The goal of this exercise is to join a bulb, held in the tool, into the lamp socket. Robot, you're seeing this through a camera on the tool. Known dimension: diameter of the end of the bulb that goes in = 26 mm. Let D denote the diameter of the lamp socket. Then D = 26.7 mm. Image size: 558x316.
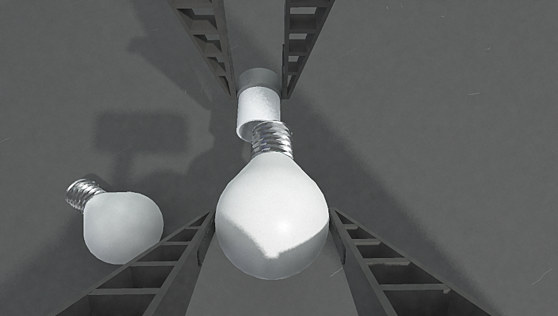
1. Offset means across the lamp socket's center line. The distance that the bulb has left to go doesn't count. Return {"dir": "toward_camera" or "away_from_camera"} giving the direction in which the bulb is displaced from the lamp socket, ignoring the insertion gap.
{"dir": "toward_camera"}
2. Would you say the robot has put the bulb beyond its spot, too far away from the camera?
No
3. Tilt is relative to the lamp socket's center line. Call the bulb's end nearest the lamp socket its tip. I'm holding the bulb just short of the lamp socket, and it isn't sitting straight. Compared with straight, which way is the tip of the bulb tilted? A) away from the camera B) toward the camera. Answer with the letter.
A
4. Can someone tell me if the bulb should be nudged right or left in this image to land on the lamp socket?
It should be nudged left.
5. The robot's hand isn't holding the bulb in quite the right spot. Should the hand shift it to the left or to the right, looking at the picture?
It should shift it to the left.
